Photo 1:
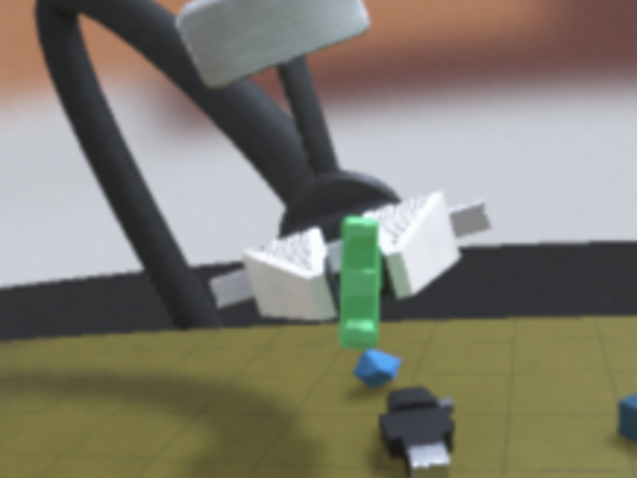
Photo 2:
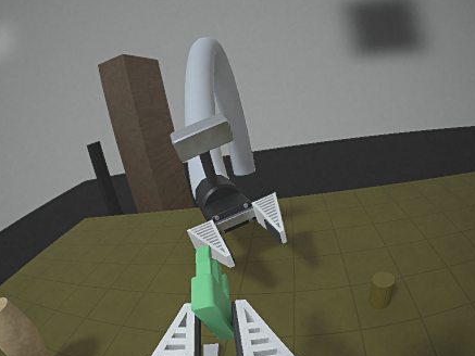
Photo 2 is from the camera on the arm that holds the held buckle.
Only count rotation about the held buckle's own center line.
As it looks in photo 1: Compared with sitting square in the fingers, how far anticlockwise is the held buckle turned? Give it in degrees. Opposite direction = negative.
-18.0
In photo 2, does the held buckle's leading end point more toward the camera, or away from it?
away
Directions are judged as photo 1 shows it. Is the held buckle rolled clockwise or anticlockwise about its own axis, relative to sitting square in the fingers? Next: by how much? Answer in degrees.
18.0° clockwise
